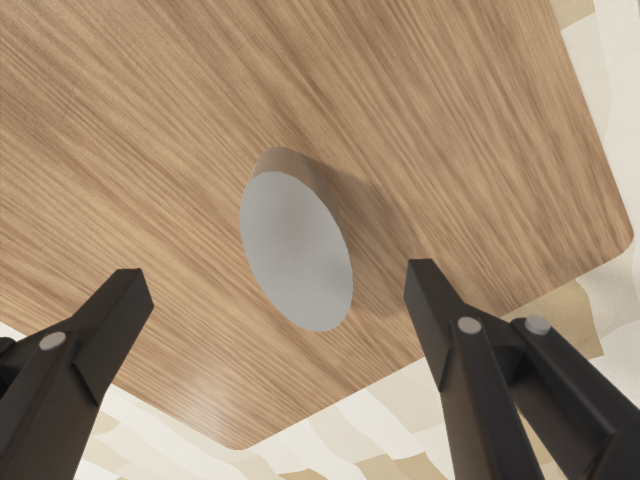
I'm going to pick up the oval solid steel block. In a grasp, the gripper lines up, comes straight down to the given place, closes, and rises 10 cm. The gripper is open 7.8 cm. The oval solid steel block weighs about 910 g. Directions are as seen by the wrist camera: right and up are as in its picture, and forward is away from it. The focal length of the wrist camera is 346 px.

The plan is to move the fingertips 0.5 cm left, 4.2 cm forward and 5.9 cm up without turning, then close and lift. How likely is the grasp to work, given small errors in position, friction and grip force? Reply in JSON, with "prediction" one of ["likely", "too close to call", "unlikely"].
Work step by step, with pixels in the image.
Open fingertips: [186, 135] and [370, 130]
Their height above the table: 1.8 cm
Way in: clear.
Between the pads: nothing. They close 0.3 cm to the side of it.
Answer: {"prediction": "unlikely"}

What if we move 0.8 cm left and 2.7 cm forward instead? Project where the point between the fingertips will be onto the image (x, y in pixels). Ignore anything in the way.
[265, 275]

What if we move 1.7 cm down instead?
[277, 340]
